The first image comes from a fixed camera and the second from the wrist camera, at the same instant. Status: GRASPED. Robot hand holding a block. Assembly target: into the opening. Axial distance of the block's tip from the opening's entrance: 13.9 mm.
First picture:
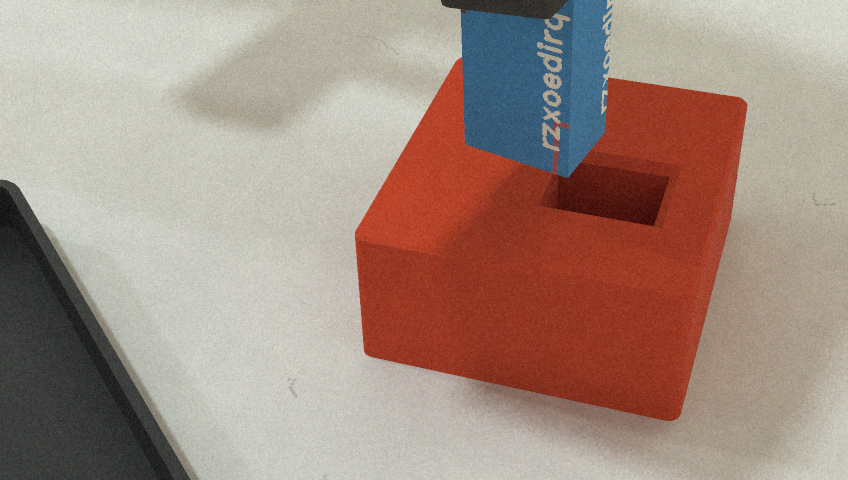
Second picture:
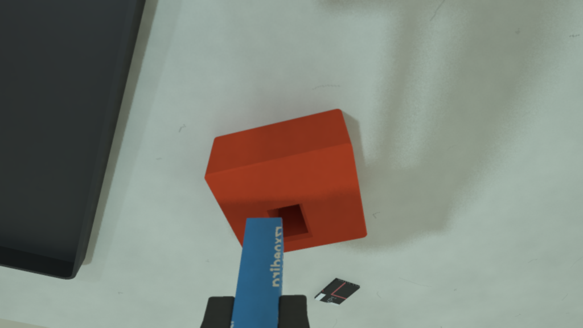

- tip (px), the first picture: (535, 140)
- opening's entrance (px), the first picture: (605, 184)
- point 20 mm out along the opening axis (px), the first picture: (611, 101)
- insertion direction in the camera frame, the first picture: [0.03, 0.77, 0.63]
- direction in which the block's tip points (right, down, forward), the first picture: [0.04, 0.75, 0.66]
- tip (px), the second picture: (266, 232)
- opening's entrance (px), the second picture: (288, 224)
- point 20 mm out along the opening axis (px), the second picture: (289, 255)
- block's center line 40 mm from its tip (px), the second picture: (259, 312)
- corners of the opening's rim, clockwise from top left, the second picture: (266, 213), (299, 206), (308, 235), (278, 241)
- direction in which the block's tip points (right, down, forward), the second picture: [0.00, -0.63, 0.78]
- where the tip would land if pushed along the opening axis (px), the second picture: (266, 211)
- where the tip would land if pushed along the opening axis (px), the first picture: (533, 197)

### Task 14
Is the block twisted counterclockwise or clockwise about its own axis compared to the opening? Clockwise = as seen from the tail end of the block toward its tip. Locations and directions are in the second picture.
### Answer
clockwise

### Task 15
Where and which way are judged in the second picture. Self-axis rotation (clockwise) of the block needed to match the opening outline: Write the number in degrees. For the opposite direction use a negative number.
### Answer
-12.6

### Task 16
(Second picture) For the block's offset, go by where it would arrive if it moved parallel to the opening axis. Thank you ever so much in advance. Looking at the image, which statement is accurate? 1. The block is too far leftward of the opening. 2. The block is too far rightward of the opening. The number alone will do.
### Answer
1

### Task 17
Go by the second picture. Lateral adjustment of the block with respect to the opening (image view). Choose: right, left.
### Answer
Right

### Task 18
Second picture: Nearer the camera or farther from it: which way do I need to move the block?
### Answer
Farther from it.

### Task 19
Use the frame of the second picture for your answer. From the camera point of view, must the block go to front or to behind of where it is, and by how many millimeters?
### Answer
To behind, 10.2 mm

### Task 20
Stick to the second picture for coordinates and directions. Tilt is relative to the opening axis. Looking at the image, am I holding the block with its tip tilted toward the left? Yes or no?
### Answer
No

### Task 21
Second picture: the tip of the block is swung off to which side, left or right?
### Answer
right

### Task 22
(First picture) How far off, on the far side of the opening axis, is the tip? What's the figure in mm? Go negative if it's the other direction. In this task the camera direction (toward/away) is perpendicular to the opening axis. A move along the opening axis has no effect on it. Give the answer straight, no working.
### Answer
-5.4

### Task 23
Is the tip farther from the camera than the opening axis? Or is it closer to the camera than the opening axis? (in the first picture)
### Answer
closer
